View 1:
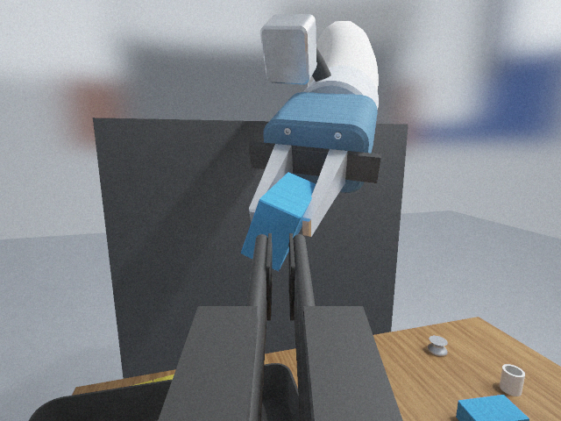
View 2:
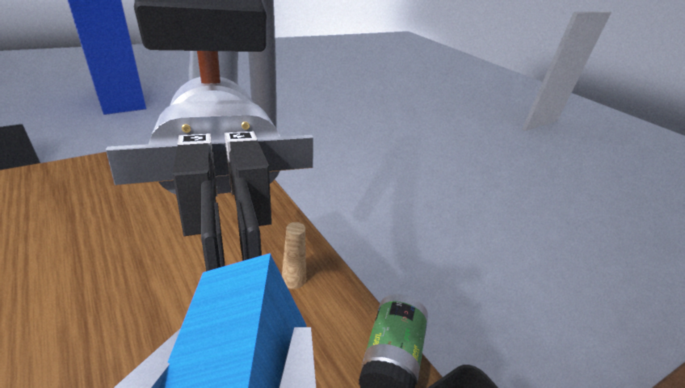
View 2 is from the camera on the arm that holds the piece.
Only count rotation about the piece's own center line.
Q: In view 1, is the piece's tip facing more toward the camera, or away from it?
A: Toward
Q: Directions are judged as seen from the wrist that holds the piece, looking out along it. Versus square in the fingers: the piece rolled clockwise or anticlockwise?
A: Anticlockwise
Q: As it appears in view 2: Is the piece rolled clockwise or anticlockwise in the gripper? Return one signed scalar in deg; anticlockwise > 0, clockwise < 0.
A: 17
